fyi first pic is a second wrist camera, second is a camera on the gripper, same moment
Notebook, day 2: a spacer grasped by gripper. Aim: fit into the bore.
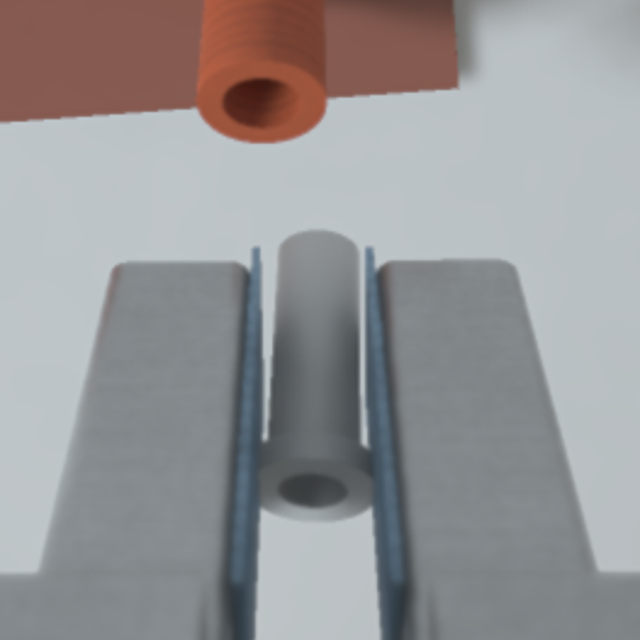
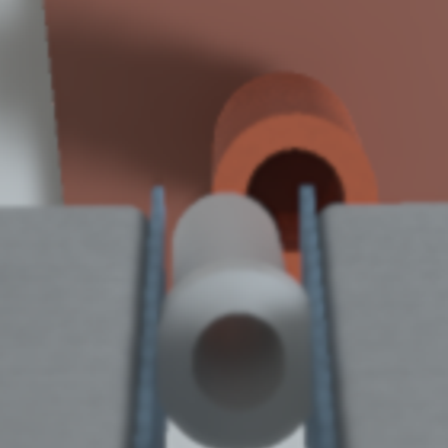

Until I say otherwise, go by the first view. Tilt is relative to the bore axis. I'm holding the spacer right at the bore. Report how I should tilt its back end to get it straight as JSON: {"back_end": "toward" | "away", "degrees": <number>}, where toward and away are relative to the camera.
{"back_end": "away", "degrees": 3}
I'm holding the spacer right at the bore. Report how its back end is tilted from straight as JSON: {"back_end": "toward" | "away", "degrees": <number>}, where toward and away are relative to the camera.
{"back_end": "toward", "degrees": 3}
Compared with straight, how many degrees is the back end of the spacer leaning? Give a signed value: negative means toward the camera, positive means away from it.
-3°
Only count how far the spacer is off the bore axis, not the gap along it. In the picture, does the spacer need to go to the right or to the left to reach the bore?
It needs to go to the left.
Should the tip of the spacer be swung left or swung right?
It should be swung left.
